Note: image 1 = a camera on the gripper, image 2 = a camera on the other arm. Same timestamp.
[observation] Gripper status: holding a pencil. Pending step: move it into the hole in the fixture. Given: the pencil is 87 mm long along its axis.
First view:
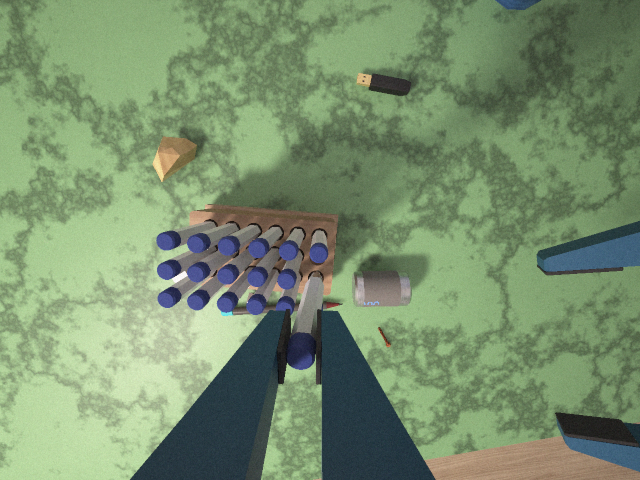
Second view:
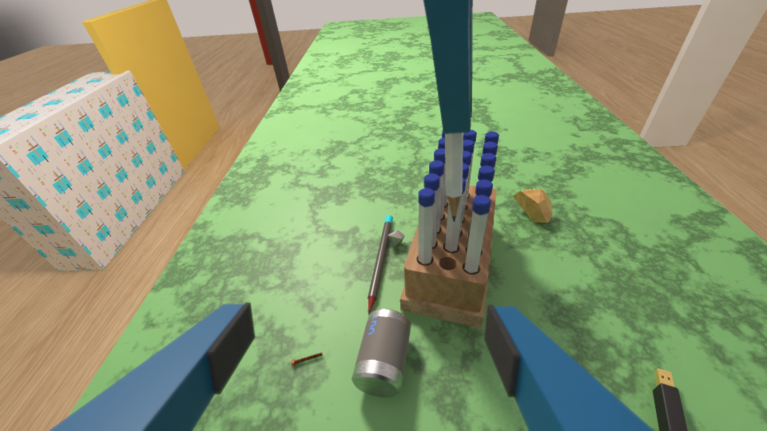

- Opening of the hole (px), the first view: [317, 257]
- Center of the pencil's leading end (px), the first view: [317, 270]
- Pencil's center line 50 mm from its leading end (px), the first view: [310, 307]
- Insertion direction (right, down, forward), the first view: [0.00, -0.17, 0.99]
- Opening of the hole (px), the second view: [447, 263]
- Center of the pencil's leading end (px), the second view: [453, 221]
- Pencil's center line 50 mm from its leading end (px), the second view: [454, 153]
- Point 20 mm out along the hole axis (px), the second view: [449, 245]
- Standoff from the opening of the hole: 43.8 mm
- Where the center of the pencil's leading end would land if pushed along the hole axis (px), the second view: [449, 264]
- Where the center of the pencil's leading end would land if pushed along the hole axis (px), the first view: [318, 255]

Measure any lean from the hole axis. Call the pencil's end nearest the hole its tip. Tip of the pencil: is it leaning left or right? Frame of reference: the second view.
Right.

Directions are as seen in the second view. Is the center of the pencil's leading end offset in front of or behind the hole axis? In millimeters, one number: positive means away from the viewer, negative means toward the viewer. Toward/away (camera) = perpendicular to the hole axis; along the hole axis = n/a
-0.6

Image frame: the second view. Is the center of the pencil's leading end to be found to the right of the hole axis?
Yes

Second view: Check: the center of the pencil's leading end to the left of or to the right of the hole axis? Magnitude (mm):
Right, 1.6 mm

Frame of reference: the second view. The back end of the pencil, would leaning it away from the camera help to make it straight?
No

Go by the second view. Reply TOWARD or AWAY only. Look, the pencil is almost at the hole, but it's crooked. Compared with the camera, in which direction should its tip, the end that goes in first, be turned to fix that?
AWAY

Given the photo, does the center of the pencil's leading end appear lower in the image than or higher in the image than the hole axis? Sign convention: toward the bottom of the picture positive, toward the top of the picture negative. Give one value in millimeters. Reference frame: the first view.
-1.6
